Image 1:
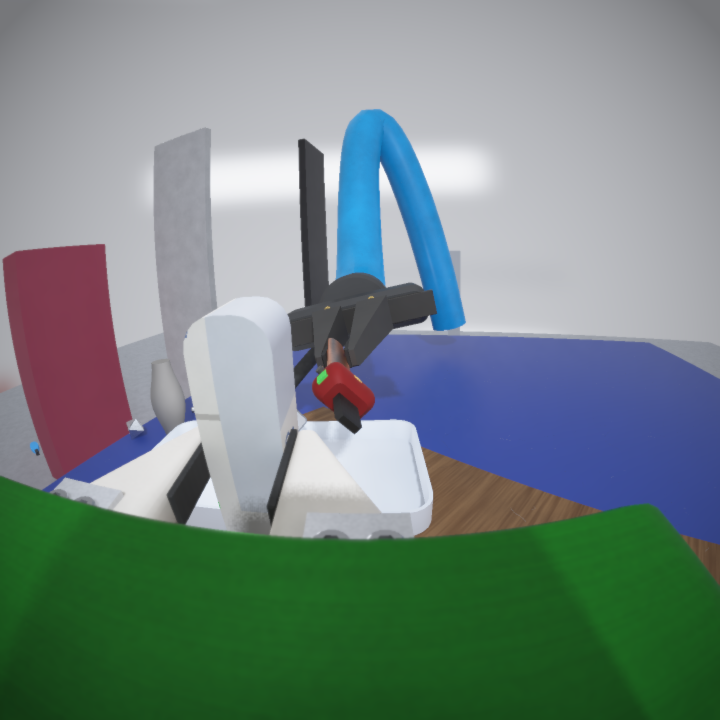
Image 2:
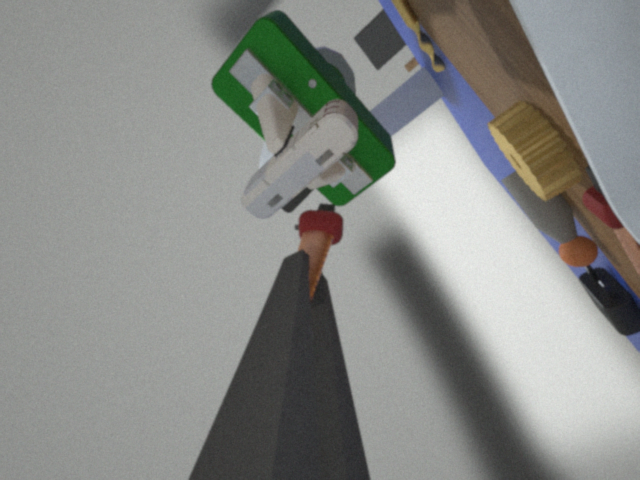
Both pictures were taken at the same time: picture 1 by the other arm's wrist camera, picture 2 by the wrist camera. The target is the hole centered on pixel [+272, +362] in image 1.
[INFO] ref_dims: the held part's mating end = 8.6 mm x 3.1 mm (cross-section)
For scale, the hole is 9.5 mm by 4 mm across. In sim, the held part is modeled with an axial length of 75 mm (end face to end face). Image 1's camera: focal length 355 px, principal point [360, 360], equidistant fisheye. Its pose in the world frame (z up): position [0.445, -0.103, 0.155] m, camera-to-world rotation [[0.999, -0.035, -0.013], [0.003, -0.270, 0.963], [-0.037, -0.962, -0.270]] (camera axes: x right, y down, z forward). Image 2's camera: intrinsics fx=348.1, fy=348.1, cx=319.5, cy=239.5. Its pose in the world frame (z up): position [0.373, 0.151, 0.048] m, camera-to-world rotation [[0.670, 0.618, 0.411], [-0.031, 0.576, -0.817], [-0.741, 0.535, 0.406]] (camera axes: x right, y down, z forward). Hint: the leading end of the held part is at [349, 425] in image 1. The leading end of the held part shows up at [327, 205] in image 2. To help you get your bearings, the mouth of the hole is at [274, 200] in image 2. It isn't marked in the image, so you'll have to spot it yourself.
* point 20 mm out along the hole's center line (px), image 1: [287, 340]
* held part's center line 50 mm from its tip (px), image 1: [338, 363]
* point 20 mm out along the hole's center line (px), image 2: [267, 222]
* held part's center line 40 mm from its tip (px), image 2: [313, 249]
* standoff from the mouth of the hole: 2.6 mm
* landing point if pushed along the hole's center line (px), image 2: [328, 203]
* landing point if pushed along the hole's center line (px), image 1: [348, 429]

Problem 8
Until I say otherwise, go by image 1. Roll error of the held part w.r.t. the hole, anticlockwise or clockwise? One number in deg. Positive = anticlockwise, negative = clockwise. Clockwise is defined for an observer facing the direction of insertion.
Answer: -44.5

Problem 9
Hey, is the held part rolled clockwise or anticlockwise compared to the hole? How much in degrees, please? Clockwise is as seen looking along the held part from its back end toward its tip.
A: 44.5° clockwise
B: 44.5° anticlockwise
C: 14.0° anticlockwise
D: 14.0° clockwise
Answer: A

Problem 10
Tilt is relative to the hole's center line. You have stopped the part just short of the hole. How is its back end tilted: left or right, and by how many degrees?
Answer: Left, 6.3°

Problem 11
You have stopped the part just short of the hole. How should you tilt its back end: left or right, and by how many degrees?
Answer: Right, 6.3°

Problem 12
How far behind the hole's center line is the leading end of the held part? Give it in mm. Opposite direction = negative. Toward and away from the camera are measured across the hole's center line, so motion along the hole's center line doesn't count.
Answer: 13.9

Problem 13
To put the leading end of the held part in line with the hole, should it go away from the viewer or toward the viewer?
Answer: toward

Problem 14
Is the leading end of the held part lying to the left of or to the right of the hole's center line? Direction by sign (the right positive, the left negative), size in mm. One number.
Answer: 25.3

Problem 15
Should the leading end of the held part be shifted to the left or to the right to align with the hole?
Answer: left

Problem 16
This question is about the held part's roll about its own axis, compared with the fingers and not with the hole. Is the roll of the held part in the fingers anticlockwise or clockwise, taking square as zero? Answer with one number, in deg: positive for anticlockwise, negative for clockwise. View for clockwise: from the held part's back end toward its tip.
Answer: -30.8

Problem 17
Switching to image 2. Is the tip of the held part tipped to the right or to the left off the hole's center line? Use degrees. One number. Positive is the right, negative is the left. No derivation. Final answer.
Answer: 5.7
